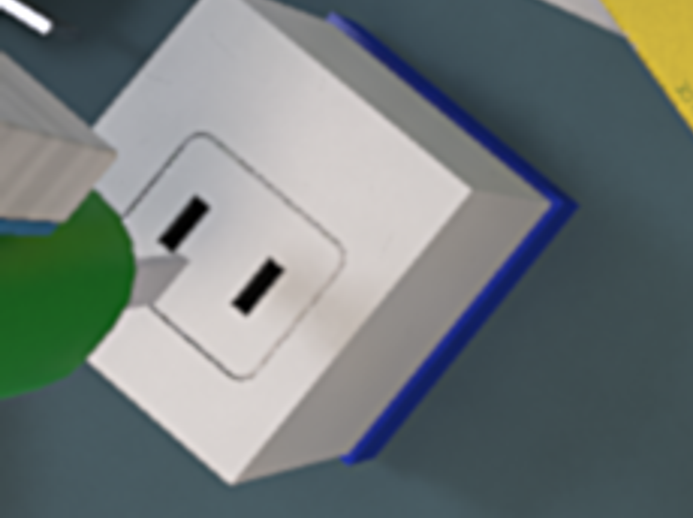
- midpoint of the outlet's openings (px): [220, 255]
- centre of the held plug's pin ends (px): [122, 243]
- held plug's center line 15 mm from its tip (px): [27, 252]
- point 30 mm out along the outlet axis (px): [19, 249]
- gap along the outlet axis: 15.0 mm
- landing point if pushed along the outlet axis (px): [212, 247]
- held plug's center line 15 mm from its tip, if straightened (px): [9, 238]
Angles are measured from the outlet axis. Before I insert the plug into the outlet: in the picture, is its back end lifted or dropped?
Dropped
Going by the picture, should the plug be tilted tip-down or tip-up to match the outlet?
tip-down
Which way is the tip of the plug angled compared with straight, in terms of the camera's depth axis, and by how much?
Away from the camera, 7°
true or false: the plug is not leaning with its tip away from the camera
false
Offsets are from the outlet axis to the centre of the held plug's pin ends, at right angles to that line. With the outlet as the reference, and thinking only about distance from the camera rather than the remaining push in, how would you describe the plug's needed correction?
Closer to the camera
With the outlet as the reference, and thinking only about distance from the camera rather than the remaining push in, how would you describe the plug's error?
Further from the camera than the target
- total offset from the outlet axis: 1.5 mm
